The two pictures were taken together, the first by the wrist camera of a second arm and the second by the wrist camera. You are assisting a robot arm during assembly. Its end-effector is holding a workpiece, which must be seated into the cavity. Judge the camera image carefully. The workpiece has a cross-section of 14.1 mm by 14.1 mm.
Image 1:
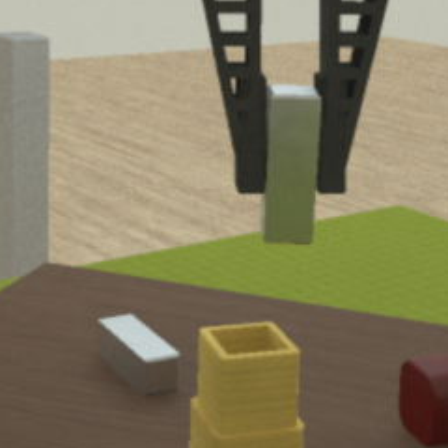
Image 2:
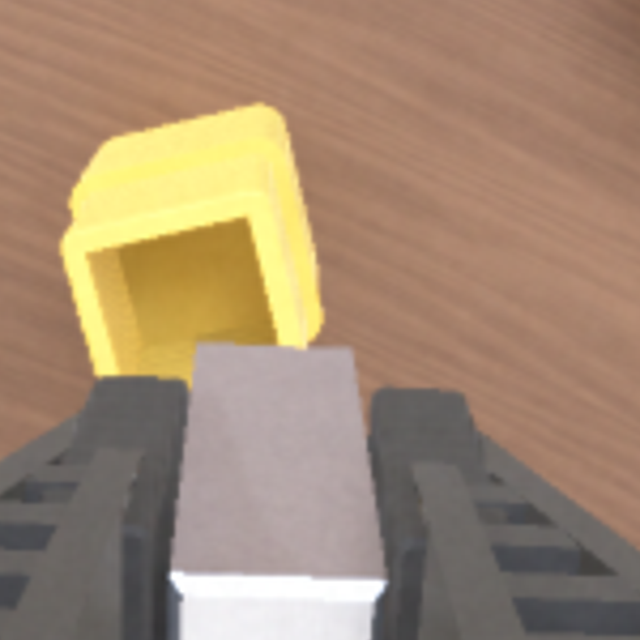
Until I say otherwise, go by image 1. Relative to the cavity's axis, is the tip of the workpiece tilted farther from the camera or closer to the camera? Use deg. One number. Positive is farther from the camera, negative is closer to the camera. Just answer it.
3
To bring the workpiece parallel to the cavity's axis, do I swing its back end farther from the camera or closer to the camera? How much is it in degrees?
3 degrees farther
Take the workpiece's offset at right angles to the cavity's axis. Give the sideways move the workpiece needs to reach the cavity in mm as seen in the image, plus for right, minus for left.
-9.7 mm
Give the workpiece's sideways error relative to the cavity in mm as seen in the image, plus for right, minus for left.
+9.7 mm
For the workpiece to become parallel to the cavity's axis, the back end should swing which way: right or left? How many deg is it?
1 degree left
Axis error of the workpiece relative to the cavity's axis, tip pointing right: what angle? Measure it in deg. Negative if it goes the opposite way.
-1
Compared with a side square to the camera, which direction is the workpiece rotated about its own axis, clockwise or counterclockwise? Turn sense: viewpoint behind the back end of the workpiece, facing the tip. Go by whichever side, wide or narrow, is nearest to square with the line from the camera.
counterclockwise
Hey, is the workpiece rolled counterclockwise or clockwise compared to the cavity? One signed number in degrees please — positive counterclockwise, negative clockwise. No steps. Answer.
-15
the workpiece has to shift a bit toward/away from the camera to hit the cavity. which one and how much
toward, 1.1 mm
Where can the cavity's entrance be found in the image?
(248, 339)
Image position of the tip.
(285, 236)
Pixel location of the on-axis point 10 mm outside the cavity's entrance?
(249, 306)
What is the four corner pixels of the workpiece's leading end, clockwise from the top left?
(262, 228), (304, 229), (309, 244), (266, 243)
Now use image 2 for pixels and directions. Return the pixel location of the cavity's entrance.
(186, 312)
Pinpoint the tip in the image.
(271, 413)
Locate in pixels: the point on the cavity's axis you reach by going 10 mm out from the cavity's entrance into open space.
(180, 339)
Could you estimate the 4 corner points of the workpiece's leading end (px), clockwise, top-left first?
(206, 349), (341, 353), (333, 475), (203, 470)
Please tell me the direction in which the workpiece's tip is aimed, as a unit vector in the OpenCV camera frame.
[0.00, -0.43, 0.90]
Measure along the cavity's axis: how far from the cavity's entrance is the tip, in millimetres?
31.5 mm
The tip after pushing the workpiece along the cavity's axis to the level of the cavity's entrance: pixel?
(272, 314)
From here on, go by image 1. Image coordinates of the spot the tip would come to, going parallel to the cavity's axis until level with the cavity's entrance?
(281, 339)
